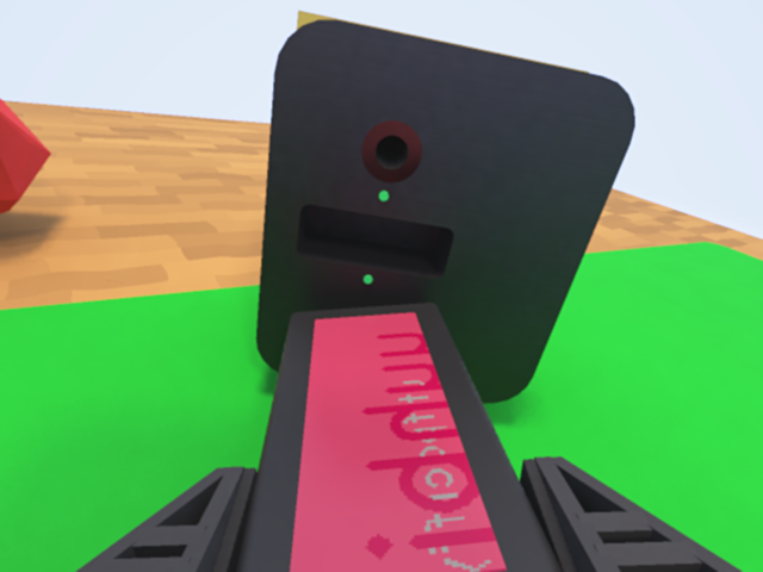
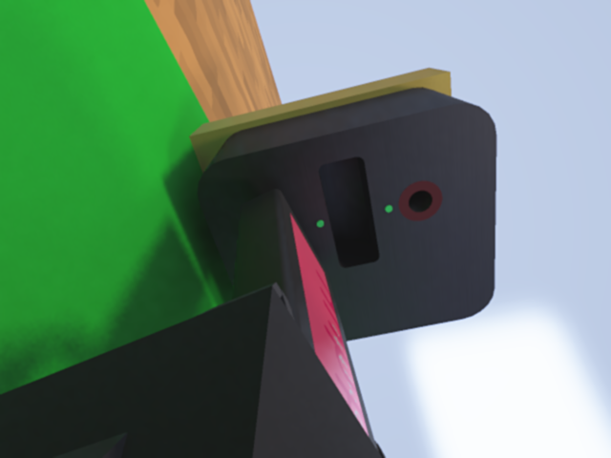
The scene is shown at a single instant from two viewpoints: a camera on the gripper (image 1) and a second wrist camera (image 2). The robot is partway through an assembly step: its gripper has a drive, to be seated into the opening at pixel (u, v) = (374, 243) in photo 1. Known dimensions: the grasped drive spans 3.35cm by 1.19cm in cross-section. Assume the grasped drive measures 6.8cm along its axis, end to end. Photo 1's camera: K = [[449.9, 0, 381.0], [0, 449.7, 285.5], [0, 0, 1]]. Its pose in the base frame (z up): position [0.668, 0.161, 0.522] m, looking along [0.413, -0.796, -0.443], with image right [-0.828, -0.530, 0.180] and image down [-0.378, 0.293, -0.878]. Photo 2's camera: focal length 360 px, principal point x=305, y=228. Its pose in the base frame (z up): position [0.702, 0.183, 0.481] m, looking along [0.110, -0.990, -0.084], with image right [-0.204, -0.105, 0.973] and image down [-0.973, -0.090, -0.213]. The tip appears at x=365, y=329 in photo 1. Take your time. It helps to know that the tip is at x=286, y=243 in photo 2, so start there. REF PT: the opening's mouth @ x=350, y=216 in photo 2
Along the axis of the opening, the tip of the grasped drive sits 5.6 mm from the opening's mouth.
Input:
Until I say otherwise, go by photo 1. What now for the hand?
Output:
Swing the drive's tail end 4° to the left and 4° away from the viewer, pivoting on its tip. Roll it 12° clockwise, as seen from its tail end. Shift the drive 2 mm to the right and 19 mm toward the viewer. Then guide it straight in.
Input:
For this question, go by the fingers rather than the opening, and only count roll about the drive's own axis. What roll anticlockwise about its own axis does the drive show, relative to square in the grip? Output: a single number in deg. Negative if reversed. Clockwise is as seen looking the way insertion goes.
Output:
0
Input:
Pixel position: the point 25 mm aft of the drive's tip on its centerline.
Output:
x=373, y=395
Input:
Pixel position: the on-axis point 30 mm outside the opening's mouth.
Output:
x=375, y=310
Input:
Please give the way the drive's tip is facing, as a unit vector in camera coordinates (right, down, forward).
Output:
[-0.09, -0.39, 0.92]
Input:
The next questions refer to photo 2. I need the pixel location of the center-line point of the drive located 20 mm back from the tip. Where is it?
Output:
x=293, y=289
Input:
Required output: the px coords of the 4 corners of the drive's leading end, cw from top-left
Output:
x=240, y=206, x=277, y=188, x=326, y=276, x=294, y=290
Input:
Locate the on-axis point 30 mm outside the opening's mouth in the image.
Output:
x=370, y=276
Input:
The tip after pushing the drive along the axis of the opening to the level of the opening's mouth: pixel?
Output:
x=287, y=234
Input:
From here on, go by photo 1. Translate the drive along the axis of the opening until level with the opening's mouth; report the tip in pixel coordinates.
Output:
x=365, y=317
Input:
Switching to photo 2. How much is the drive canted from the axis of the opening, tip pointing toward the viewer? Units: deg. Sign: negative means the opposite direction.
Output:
3
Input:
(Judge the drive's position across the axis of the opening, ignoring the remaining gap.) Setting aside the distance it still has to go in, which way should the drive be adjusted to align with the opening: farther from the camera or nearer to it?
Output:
Nearer
